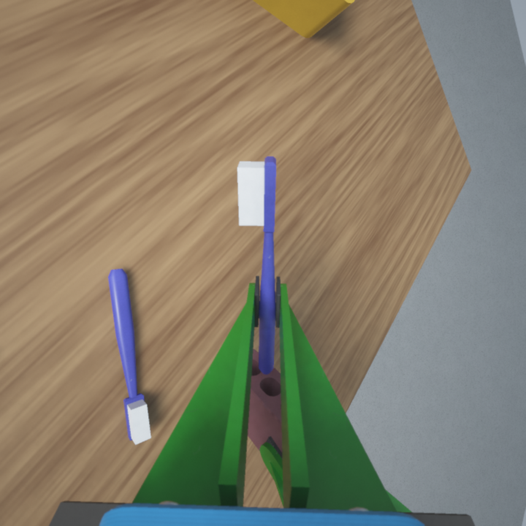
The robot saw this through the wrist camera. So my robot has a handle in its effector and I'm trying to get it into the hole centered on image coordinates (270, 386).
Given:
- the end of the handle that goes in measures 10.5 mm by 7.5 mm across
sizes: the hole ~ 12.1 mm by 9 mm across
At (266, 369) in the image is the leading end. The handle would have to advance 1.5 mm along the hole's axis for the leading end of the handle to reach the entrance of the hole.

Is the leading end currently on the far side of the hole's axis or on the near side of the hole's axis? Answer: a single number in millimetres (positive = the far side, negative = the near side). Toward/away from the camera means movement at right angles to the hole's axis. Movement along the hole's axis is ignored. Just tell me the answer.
9
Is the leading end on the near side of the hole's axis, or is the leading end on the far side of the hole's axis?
Far side
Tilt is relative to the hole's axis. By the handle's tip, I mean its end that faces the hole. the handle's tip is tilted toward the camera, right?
no
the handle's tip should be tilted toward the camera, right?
yes
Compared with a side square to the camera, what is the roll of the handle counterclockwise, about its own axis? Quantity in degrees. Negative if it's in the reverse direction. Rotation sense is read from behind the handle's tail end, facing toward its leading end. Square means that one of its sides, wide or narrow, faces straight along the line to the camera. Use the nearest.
0
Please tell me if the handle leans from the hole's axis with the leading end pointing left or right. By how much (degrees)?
2 degrees left
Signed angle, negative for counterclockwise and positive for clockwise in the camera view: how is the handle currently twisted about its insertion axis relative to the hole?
39°
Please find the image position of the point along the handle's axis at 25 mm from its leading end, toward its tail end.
(266, 333)
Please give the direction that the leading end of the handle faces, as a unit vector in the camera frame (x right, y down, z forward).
[-0.01, 0.86, 0.51]
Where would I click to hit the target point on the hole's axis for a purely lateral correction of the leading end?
(270, 384)
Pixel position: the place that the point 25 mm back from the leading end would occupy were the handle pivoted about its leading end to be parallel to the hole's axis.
(265, 331)
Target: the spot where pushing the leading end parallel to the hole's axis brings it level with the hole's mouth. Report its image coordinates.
(266, 371)
